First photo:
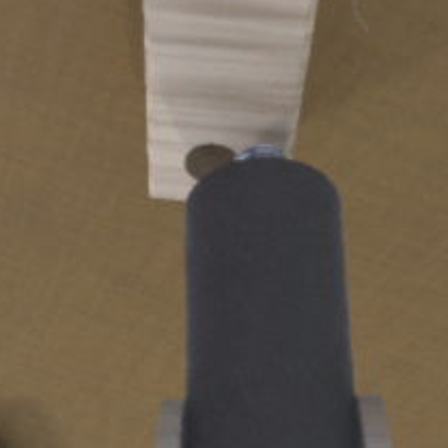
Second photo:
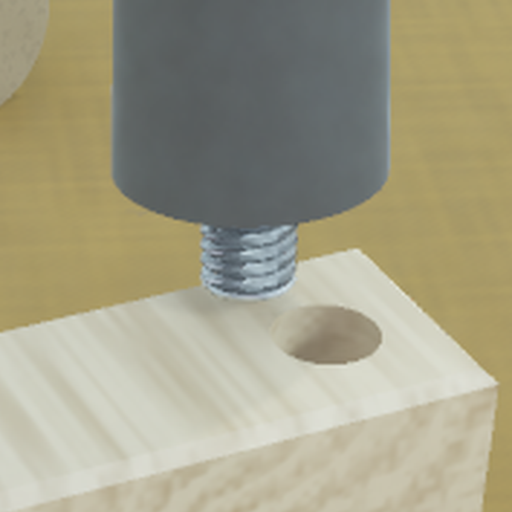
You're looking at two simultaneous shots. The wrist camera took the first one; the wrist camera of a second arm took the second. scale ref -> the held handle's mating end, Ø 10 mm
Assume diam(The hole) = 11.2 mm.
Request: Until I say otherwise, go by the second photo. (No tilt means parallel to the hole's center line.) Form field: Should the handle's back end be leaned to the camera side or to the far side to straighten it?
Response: The back end should be leaned 4° to the camera side.
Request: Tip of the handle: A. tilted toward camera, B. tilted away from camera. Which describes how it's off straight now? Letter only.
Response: A
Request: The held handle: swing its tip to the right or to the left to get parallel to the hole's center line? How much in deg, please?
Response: Left, 3 degrees
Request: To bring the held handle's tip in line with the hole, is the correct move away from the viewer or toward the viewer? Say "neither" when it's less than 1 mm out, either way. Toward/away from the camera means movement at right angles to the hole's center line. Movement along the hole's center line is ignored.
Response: Toward
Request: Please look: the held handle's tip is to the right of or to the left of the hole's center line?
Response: Left
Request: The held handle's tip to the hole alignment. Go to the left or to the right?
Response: Right
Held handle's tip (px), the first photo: [260, 161]
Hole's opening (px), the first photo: [213, 164]
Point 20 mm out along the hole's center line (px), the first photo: [201, 245]
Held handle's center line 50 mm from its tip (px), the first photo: [269, 400]
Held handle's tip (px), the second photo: [248, 281]
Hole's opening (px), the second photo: [326, 334]
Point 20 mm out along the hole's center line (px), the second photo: [341, 157]
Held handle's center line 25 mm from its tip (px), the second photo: [250, 48]
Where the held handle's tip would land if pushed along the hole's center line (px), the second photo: [247, 300]
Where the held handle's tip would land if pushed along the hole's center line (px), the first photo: [261, 153]
